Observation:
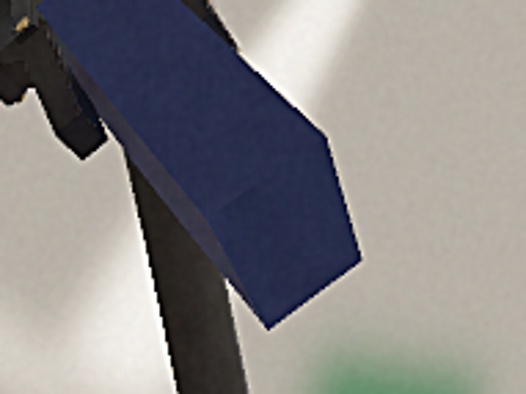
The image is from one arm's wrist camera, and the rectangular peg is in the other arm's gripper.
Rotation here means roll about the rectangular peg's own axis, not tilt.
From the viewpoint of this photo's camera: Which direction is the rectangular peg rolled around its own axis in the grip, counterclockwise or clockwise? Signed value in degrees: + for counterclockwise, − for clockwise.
-11.3
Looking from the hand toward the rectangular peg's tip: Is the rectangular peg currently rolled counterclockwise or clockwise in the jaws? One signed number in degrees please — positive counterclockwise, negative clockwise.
11.3
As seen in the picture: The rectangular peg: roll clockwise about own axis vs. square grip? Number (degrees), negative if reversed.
11.3
